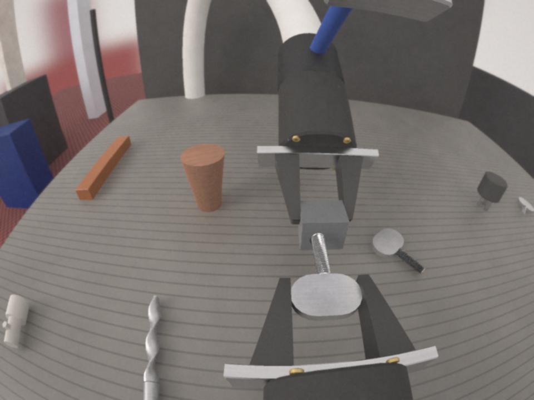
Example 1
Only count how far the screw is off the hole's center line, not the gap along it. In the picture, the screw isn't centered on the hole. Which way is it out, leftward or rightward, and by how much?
Rightward, 1.1 mm
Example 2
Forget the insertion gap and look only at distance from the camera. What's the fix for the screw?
Move it away from the camera.
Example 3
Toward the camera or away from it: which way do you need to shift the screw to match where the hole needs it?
Away
